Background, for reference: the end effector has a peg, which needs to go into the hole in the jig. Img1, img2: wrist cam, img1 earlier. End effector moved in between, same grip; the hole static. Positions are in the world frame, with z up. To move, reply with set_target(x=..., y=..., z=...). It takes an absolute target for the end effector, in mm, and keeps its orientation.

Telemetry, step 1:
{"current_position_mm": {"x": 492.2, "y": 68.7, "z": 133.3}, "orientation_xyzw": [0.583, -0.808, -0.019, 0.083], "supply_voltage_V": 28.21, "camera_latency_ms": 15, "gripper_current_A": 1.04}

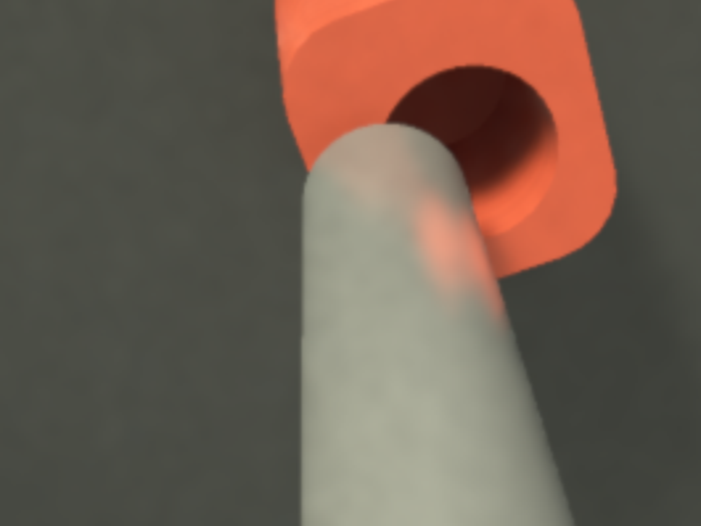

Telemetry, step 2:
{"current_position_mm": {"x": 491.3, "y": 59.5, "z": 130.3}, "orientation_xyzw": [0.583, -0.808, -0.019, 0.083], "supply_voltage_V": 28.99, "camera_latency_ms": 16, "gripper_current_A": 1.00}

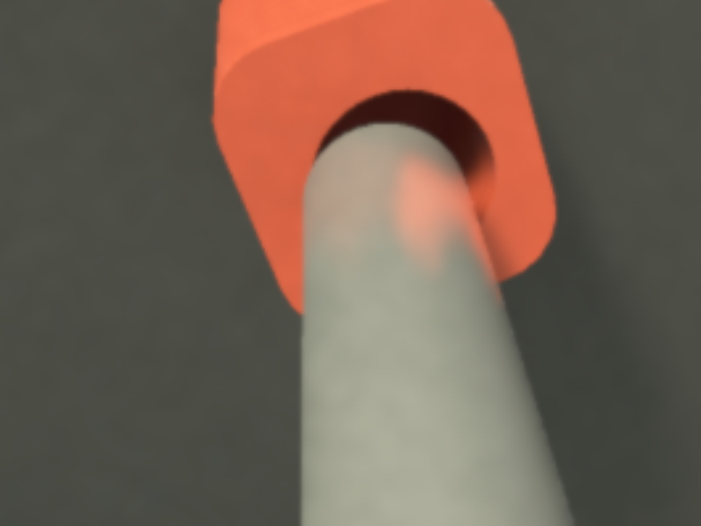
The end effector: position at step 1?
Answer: {"x": 492.2, "y": 68.7, "z": 133.3}

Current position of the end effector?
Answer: {"x": 491.3, "y": 59.5, "z": 130.3}
